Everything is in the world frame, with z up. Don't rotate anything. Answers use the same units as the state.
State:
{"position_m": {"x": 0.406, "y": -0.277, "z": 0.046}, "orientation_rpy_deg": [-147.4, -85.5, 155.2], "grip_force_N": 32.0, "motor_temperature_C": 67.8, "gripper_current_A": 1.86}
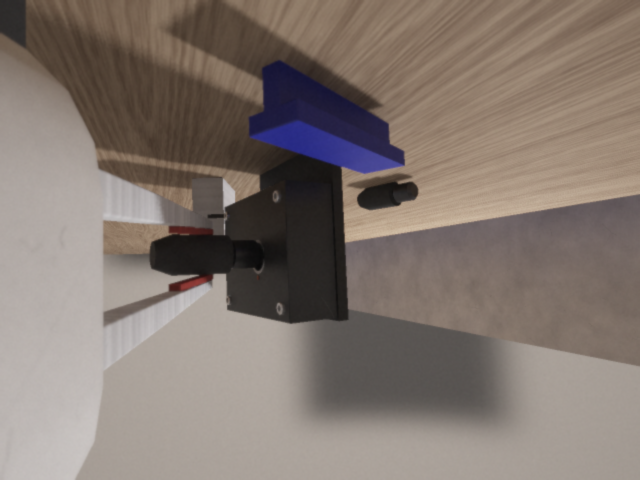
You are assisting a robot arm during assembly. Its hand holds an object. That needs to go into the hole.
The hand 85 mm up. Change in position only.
{"x": 0.000, "y": 0.000, "z": 0.085}
